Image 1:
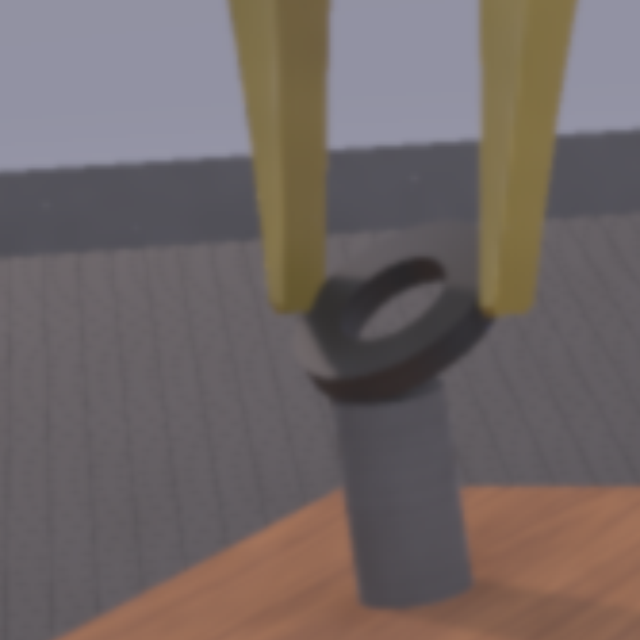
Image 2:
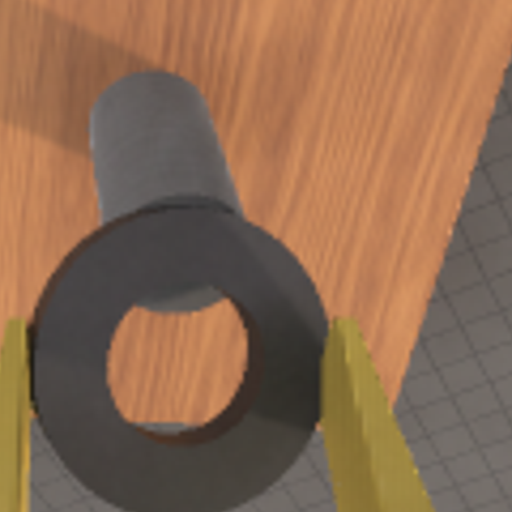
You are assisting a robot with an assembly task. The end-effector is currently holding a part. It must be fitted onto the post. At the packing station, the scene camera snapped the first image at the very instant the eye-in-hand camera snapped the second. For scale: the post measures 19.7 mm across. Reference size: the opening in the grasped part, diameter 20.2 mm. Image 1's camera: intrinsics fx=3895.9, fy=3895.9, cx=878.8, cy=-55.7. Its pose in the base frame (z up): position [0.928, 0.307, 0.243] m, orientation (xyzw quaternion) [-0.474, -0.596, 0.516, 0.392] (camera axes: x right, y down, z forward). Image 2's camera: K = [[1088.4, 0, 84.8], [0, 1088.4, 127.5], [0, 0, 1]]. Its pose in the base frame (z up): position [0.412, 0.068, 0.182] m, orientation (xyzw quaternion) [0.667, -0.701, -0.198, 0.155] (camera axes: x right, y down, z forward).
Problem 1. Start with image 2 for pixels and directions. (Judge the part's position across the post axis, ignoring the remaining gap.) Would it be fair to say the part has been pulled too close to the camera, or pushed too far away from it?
pushed

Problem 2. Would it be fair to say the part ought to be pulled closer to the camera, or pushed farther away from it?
pulled

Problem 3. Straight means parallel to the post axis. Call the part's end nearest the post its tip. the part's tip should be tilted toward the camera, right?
yes

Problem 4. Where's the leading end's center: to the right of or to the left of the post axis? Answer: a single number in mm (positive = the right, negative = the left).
-4

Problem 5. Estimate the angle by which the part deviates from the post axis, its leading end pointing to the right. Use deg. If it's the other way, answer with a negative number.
-14.8

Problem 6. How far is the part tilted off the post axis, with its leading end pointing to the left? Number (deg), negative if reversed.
14.8

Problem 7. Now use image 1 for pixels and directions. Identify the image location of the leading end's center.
[409, 323]

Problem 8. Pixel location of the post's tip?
[387, 391]

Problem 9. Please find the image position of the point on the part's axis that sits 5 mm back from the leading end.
[396, 302]

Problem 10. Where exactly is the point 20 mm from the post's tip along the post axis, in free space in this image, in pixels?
[370, 276]

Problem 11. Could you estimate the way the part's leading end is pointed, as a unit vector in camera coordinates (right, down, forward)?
[0.41, 0.76, 0.50]

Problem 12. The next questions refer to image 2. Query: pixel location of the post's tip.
[180, 256]

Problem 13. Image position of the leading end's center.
[172, 354]

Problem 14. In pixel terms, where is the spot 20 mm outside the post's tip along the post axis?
[204, 358]

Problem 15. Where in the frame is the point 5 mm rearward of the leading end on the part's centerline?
[184, 362]

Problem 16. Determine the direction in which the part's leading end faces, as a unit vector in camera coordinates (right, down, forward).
[-0.22, 0.00, 0.98]

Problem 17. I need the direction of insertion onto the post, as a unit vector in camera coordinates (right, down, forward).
[-0.07, -0.50, 0.87]

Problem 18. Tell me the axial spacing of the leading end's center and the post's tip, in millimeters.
10 mm

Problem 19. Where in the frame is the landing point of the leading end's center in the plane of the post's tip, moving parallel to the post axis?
[163, 305]

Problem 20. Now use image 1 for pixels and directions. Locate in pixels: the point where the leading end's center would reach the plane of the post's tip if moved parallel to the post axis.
[417, 379]
